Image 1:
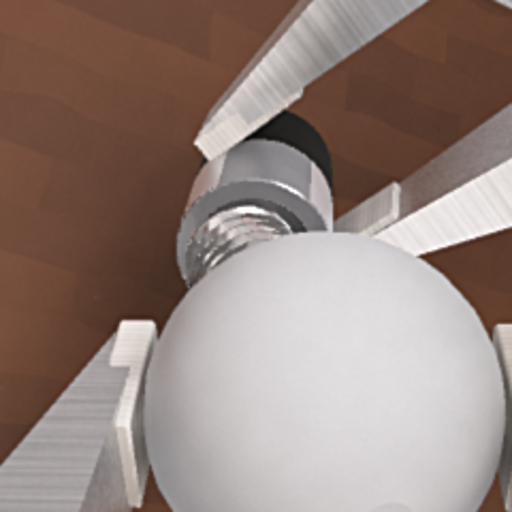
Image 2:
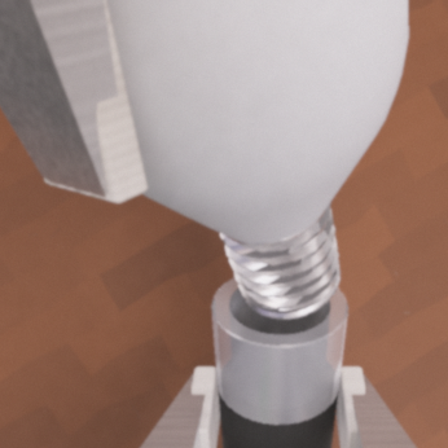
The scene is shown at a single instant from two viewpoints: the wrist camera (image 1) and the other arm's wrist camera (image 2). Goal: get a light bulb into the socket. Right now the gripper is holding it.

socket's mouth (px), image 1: [254, 254]
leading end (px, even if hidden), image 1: [240, 258]
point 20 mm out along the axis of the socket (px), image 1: [247, 294]
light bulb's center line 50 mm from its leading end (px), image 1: [305, 378]
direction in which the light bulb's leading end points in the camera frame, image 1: [-0.28, -0.51, 0.81]
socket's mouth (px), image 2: [280, 303]
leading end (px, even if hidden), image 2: [291, 282]
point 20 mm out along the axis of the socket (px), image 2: [281, 233]
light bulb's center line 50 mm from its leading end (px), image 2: [243, 96]
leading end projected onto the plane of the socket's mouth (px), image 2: [290, 300]
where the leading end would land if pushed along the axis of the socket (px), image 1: [242, 248]

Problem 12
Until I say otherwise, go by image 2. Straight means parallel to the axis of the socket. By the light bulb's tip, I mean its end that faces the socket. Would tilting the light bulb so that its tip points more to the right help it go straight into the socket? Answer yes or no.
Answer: no

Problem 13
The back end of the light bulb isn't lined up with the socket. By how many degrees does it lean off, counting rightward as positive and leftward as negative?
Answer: -11.6°

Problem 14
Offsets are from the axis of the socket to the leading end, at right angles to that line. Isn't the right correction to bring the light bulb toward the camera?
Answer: Yes

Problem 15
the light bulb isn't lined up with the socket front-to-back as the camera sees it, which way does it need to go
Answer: forward, toward the camera

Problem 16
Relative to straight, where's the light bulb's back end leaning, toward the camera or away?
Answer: It's leaning toward the camera.

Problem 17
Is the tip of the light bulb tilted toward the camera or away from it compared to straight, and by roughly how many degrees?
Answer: Away from the camera, 13.7°

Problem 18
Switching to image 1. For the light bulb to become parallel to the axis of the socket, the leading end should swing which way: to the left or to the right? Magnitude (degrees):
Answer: right, 17.8°

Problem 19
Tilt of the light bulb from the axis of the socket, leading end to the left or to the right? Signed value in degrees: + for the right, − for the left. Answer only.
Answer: -17.8

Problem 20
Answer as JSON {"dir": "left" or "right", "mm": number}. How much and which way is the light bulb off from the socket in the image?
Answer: {"dir": "left", "mm": 2.8}
